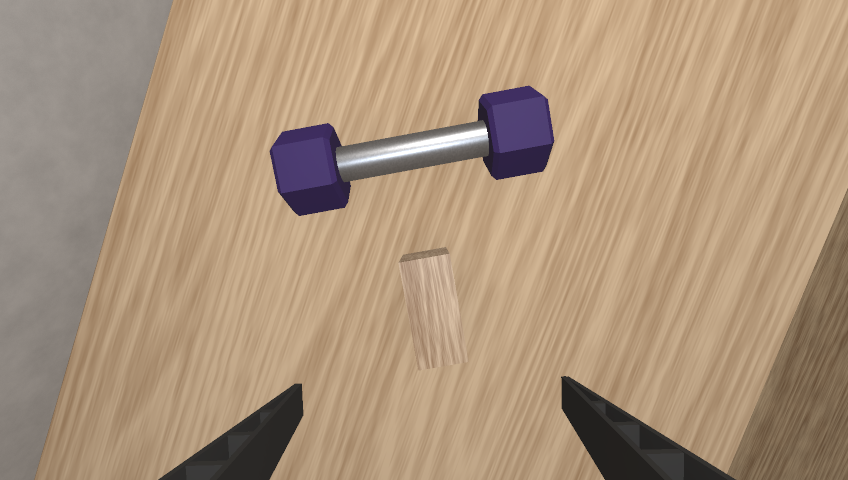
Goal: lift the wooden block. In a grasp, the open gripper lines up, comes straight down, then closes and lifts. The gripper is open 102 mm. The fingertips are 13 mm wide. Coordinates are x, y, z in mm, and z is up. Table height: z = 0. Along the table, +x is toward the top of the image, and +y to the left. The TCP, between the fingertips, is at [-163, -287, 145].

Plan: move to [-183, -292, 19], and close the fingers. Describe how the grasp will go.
It's held firmly, and lifts cleanly.

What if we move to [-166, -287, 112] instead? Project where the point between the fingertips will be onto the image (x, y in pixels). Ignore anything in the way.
[430, 369]
